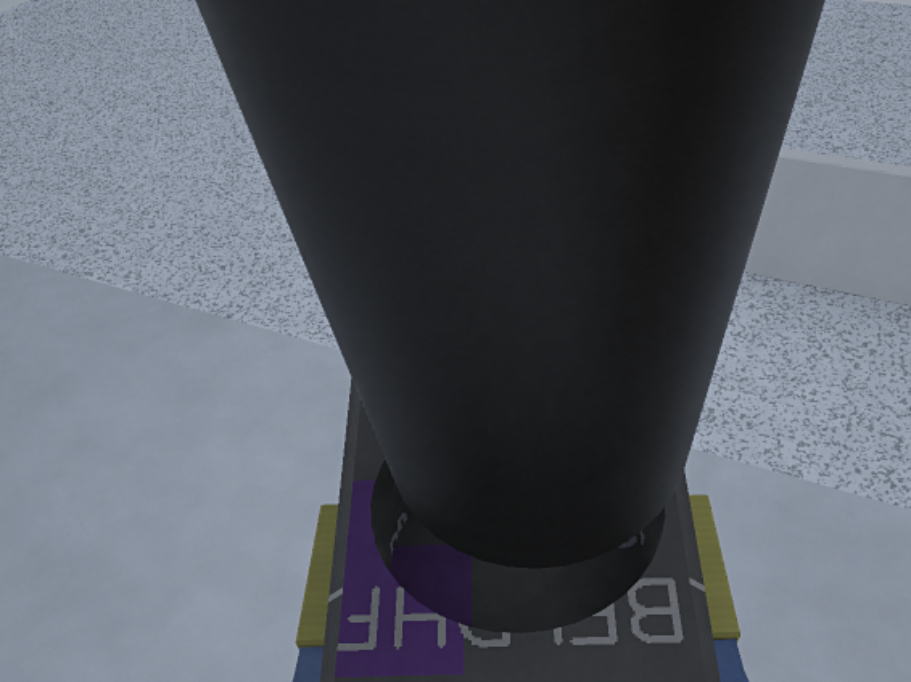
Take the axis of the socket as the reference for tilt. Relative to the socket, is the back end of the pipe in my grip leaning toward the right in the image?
No
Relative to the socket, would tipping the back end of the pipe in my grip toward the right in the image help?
Yes
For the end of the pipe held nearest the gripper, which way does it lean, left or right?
left
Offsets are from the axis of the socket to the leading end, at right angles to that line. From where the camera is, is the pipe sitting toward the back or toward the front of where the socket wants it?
back
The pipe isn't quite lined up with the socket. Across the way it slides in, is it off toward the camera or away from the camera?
away
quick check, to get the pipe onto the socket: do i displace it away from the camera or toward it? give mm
toward the camera, 2.4 mm
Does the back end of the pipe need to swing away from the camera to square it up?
Yes
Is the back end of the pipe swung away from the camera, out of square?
No
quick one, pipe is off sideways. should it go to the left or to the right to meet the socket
to the left
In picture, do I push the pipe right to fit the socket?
No
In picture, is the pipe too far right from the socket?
Yes
